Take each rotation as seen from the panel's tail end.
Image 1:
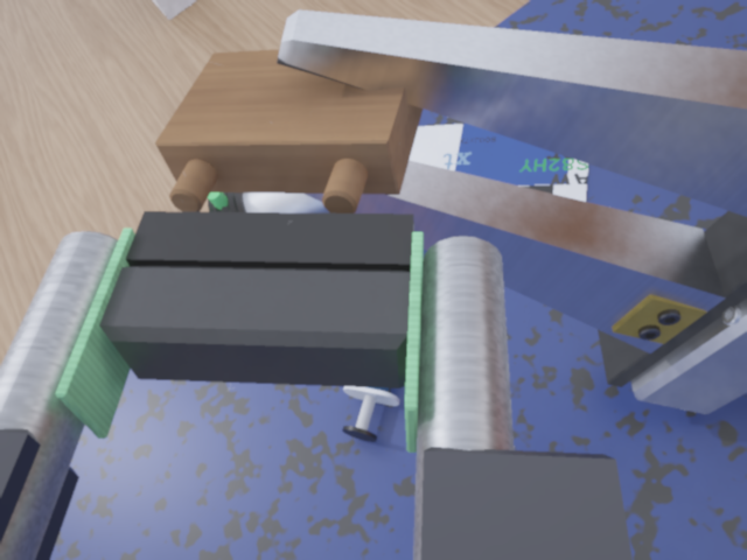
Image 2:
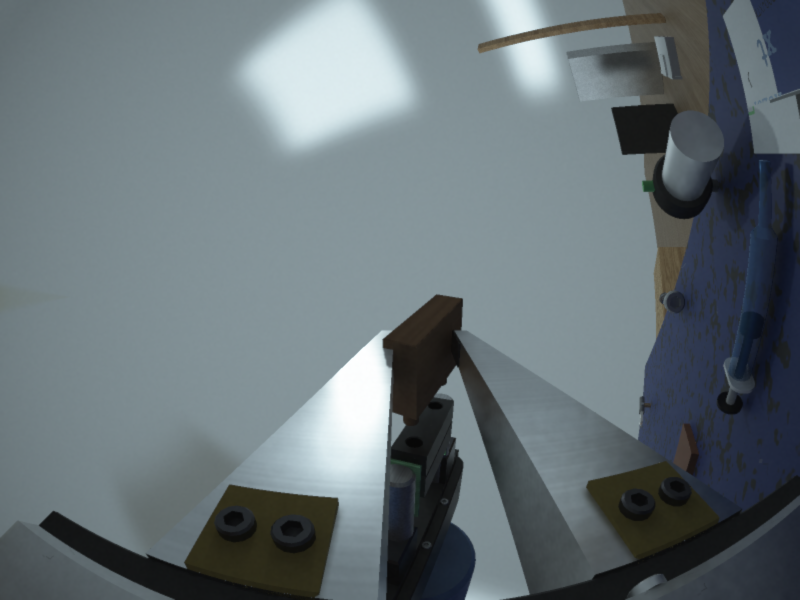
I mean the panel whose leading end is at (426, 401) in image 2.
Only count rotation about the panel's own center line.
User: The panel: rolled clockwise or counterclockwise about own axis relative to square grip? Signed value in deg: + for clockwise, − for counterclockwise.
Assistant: 28.3
